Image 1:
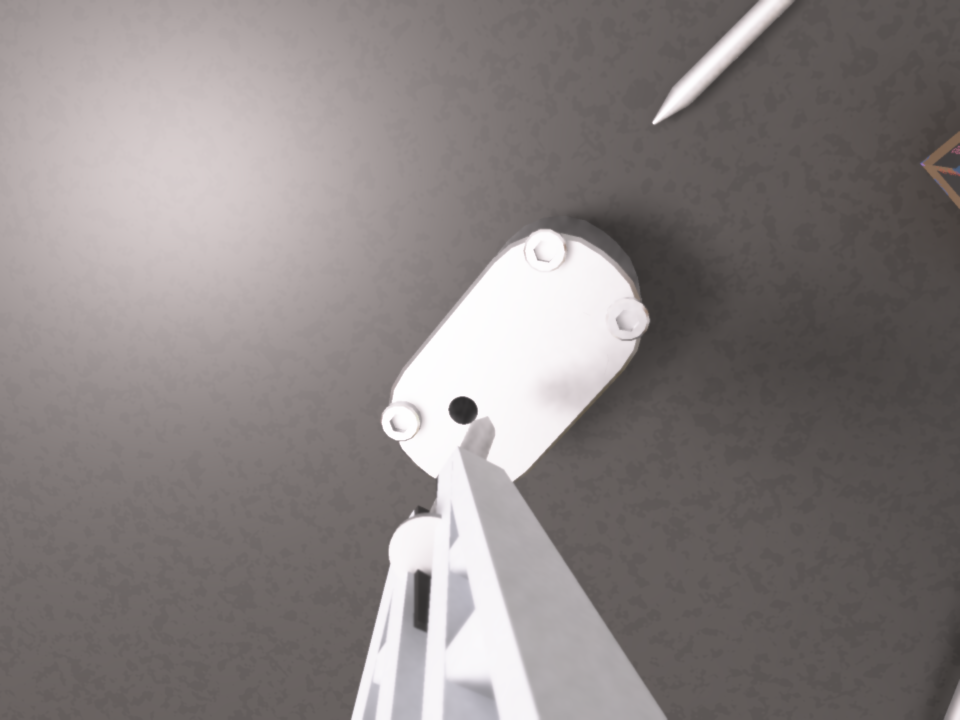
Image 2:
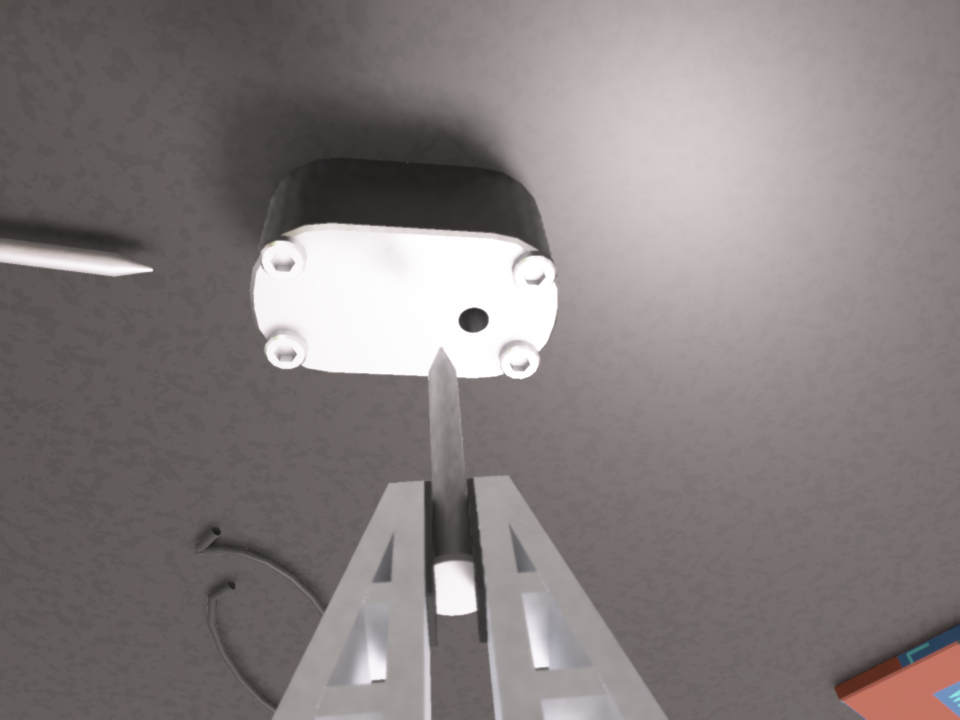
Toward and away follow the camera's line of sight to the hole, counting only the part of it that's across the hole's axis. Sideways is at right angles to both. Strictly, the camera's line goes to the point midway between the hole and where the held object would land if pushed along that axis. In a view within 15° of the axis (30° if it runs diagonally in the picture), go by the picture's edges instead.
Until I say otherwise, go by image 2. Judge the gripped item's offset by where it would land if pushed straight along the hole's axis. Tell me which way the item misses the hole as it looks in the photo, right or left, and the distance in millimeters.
Left, 5.4 millimeters
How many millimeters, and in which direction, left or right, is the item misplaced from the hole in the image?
5.4 mm, left
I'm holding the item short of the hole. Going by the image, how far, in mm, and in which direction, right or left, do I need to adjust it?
5.4 mm, right
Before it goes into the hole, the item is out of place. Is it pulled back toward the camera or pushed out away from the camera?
Pulled back
